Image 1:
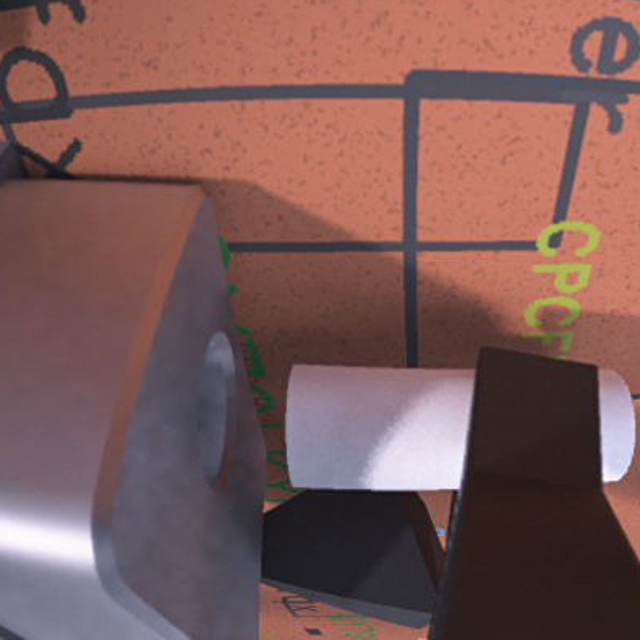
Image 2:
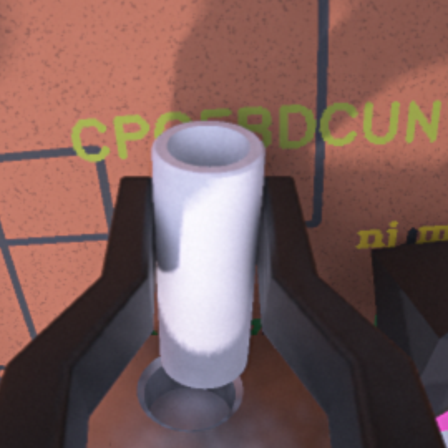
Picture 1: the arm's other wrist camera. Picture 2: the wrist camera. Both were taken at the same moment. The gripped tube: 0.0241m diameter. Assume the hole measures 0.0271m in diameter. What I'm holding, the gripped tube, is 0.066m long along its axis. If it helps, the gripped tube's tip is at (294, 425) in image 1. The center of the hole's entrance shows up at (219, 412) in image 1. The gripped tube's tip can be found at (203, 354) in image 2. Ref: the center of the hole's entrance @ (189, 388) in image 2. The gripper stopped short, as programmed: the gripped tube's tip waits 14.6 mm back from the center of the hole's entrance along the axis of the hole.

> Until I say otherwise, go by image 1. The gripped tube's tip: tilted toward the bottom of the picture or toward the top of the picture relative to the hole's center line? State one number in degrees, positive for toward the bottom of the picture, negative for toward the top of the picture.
0

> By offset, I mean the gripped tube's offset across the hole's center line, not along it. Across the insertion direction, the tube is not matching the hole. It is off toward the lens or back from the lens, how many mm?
Back from the lens, 3.5 mm.

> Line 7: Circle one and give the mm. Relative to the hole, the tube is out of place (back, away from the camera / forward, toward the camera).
Back, away from the camera, 3.5 mm
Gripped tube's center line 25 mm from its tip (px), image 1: (419, 429)
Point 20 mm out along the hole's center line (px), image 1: (320, 418)
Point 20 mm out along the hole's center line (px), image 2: (190, 342)
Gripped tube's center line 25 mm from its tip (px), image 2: (205, 288)
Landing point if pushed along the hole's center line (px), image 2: (203, 387)
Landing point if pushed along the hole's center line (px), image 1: (223, 421)
